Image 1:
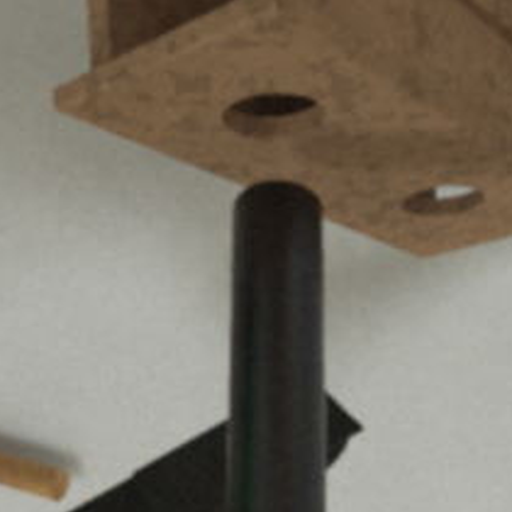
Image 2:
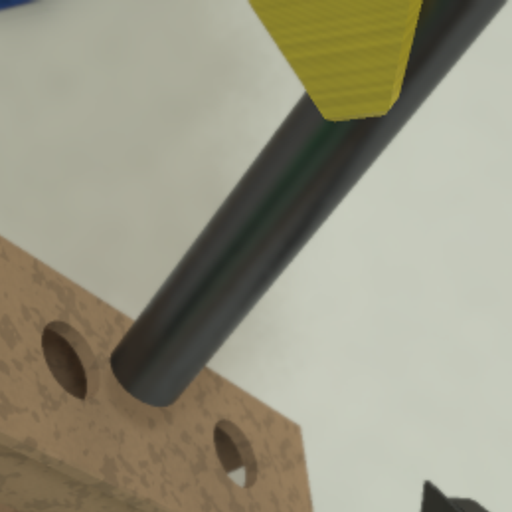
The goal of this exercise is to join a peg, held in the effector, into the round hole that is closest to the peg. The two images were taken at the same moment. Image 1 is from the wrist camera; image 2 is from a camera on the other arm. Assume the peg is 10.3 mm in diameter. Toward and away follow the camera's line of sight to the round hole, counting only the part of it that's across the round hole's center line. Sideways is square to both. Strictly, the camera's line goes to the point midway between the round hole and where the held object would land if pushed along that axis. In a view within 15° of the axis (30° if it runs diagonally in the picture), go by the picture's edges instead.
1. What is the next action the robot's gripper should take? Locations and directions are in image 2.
Swing the peg's rear end 19.1° toward the bottom of the picture and 6.9° to the far side, pivoting on its tip. Shift the peg 6 mm toward the top of the picture and 1 mm to the near side. Then guide it straight in.
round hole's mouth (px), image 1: (273, 116)
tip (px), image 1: (277, 211)
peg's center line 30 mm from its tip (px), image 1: (276, 452)
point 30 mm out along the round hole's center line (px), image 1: (286, 400)
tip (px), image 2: (145, 375)
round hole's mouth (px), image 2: (71, 360)
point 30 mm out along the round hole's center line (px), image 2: (261, 250)
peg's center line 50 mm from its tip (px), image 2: (402, 47)
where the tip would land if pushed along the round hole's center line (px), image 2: (99, 400)
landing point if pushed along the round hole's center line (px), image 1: (274, 141)
